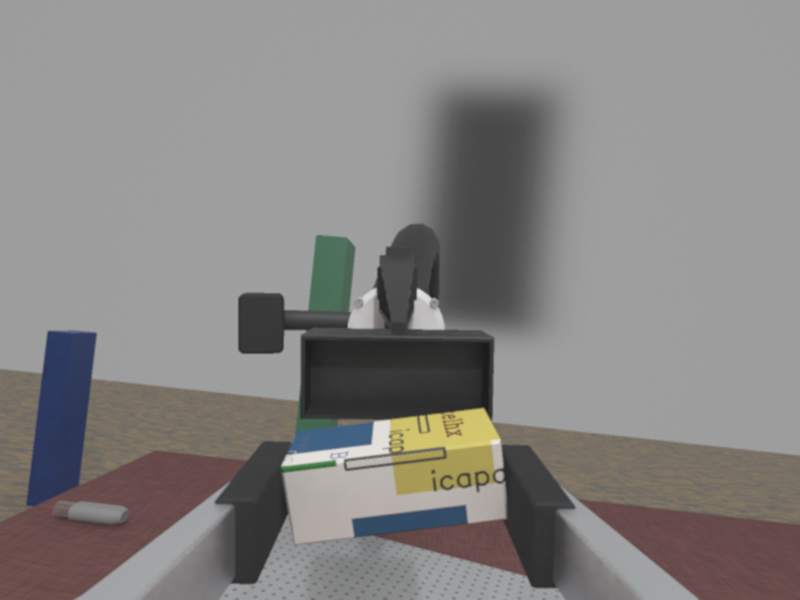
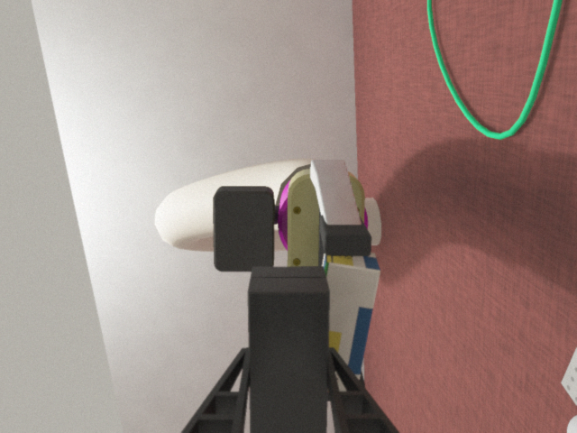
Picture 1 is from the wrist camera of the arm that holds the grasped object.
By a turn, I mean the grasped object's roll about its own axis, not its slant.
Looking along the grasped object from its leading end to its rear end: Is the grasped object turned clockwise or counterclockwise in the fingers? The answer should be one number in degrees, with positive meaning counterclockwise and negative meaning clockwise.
-8
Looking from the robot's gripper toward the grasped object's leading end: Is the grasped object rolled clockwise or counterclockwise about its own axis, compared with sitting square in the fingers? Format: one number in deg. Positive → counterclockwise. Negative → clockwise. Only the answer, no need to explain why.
8
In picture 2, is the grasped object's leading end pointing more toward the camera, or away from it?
Toward
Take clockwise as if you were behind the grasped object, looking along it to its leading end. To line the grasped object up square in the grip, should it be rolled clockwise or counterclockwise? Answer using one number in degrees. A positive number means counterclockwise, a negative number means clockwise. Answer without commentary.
-8
